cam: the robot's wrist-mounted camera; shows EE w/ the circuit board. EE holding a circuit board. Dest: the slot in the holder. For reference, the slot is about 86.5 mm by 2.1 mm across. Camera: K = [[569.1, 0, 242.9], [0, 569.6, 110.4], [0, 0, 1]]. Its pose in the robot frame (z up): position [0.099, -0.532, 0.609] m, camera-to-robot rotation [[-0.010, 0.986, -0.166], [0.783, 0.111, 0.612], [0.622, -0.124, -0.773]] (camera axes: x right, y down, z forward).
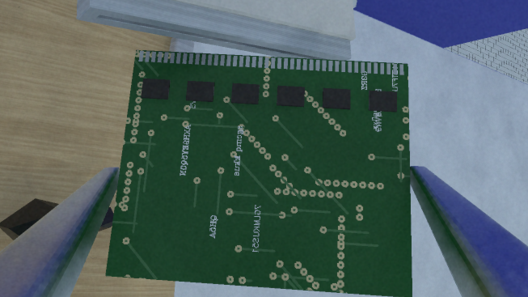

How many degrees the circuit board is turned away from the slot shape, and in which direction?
36° counterclockwise

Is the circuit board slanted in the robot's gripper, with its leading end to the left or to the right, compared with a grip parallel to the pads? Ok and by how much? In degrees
Right, 4°

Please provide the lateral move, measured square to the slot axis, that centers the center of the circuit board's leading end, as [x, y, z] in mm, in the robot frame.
[0.5, -10.4, -6.9]

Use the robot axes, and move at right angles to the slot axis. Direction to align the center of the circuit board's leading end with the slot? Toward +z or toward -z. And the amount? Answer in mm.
-z, 6.9 mm

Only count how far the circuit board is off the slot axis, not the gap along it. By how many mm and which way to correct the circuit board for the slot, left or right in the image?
12.4 mm left

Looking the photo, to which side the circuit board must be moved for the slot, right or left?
Left

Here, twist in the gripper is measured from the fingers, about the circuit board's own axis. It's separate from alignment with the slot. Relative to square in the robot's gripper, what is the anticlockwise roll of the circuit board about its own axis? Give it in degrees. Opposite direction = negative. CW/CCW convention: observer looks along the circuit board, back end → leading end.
0

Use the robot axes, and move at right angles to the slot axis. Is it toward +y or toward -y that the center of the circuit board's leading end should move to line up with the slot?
-y

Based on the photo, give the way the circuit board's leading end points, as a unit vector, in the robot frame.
[-0.99, 0.13, -0.07]

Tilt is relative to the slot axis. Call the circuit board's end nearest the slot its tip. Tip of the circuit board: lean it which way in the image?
Left

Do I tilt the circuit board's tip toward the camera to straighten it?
Yes.

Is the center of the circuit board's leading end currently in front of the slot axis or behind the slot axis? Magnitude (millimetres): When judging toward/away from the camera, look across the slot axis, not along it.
Behind, 1.4 mm

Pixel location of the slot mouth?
(230, 42)

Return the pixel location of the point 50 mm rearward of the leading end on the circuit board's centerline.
(260, 216)

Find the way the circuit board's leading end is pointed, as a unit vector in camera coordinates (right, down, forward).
[0.07, -0.95, 0.30]

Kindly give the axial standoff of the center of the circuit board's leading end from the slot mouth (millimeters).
5.2 mm

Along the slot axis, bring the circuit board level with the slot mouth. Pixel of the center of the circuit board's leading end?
(269, 41)

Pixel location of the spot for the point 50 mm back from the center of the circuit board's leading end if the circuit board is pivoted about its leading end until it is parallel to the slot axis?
(277, 217)
